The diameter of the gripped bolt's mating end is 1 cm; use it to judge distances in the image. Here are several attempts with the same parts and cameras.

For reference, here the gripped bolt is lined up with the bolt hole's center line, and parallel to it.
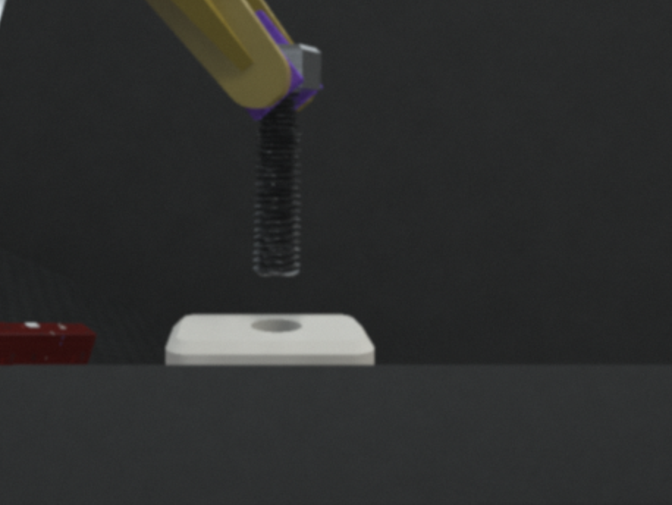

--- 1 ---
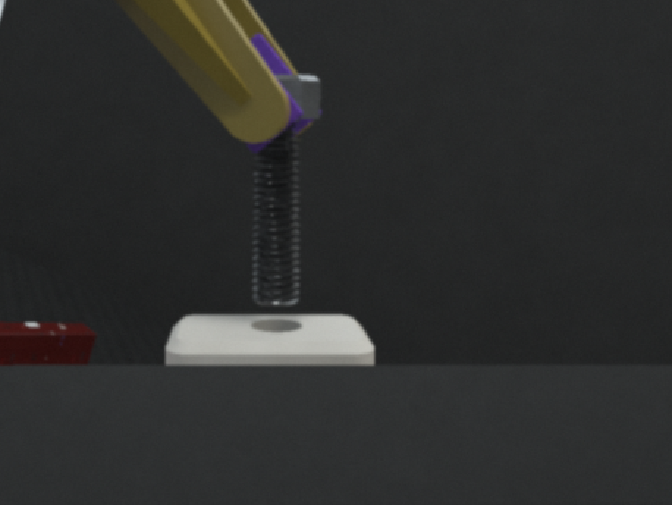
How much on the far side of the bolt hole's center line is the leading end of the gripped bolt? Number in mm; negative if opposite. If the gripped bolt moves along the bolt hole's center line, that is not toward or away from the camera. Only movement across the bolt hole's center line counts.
0
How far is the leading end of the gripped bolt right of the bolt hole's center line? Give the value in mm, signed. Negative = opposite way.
0
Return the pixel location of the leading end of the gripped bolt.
[276, 300]
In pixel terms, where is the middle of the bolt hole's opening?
[276, 325]
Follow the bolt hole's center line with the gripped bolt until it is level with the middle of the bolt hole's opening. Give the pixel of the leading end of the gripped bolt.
[276, 325]
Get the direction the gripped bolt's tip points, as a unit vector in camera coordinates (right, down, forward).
[0.00, 1.00, 0.07]

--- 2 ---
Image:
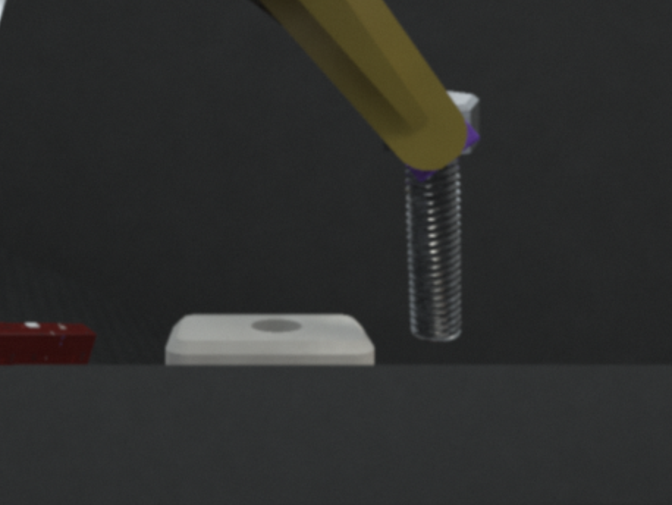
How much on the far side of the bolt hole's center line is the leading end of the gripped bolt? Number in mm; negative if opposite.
-5
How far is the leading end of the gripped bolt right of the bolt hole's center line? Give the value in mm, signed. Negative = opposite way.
32
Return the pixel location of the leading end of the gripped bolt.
[435, 330]
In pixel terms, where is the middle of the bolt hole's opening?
[276, 325]
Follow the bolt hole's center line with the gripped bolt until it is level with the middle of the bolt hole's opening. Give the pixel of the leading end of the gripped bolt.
[435, 337]
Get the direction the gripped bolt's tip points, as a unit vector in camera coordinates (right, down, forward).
[0.09, 0.96, 0.27]

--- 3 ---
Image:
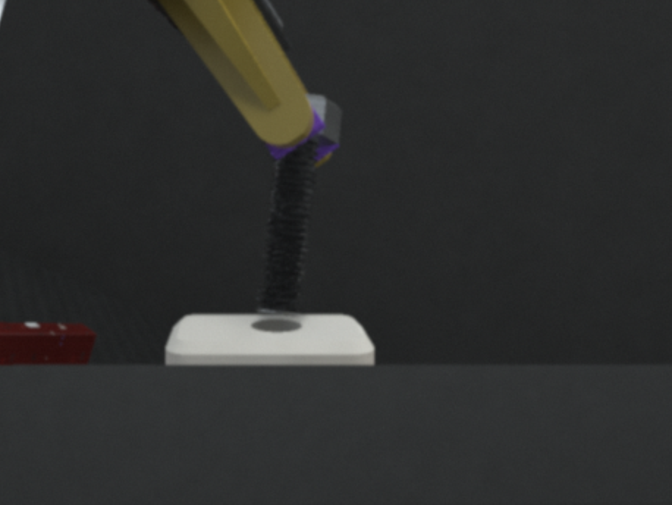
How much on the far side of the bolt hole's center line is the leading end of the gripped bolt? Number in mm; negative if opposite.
2
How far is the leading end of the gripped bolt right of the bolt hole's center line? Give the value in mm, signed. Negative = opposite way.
0
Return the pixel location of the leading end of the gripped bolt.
[278, 313]
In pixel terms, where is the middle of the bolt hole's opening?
[276, 325]
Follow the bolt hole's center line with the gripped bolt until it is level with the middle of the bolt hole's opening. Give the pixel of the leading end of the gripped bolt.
[278, 322]
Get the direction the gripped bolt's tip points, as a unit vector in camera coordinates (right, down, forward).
[-0.12, 0.98, -0.17]

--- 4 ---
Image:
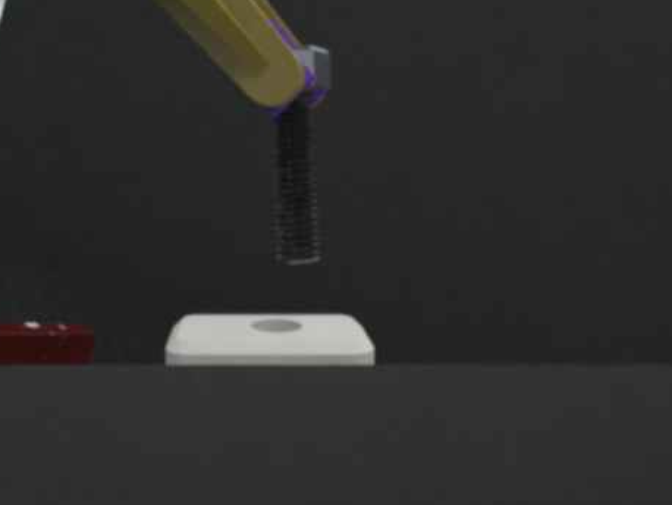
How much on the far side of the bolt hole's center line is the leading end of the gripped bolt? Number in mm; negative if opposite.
10
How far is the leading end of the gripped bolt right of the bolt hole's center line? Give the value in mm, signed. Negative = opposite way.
5
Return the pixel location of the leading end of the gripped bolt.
[298, 260]
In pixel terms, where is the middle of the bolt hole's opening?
[276, 325]
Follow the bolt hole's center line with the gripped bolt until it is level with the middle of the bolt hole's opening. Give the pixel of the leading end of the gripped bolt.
[298, 314]
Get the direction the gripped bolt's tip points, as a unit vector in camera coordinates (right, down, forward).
[0.04, 1.00, -0.01]

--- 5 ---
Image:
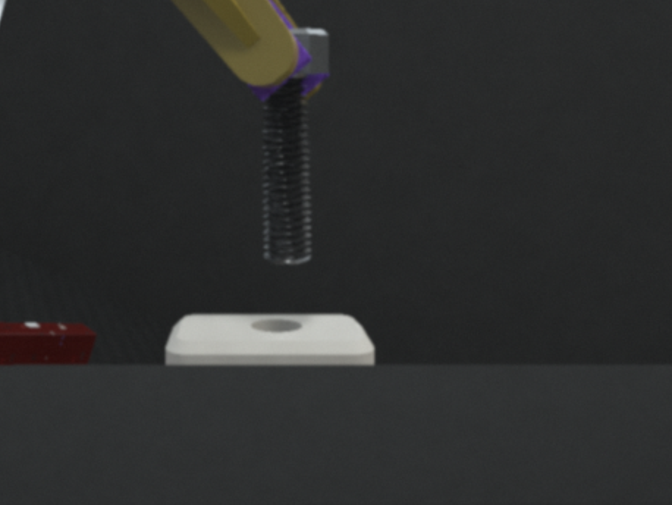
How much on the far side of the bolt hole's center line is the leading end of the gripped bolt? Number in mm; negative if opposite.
-1
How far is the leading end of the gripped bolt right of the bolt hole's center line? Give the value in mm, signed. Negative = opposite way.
2
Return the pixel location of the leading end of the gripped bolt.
[287, 258]
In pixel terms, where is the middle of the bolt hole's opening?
[276, 325]
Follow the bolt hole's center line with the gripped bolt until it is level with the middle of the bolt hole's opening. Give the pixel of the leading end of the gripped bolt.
[287, 326]
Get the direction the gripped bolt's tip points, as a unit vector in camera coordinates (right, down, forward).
[0.02, 0.99, 0.13]

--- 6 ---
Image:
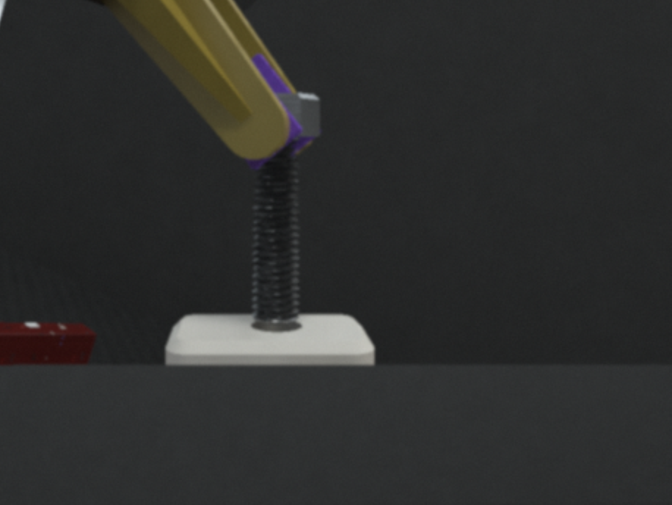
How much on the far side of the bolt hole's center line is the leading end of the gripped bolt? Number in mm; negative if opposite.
0
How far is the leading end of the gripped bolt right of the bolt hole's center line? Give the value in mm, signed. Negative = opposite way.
0
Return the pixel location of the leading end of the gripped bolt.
[275, 318]
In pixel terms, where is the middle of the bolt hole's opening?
[276, 325]
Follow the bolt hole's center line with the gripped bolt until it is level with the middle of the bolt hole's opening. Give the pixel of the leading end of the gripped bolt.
[275, 325]
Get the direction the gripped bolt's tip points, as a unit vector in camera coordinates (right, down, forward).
[0.00, 1.00, 0.03]

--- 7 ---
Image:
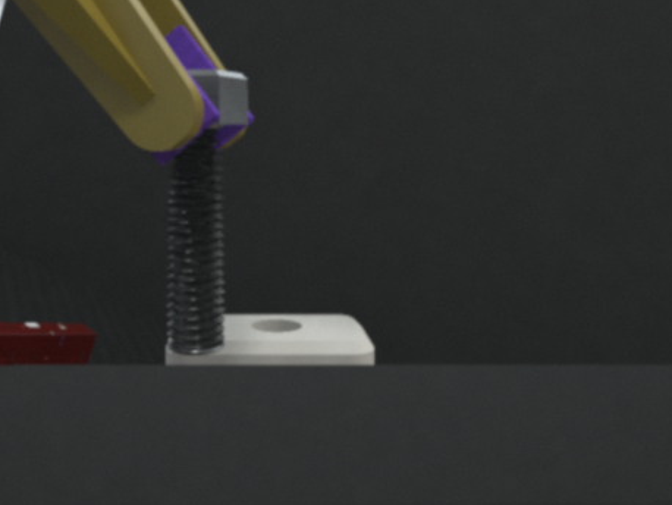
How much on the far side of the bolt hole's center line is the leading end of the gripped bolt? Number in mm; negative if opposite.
-28
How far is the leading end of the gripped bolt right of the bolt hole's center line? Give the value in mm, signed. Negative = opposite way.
-15
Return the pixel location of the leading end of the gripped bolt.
[196, 347]
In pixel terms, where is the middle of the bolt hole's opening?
[276, 325]
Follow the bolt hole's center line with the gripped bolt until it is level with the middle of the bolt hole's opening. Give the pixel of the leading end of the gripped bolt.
[196, 367]
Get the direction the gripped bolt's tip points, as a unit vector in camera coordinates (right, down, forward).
[0.00, 1.00, 0.03]
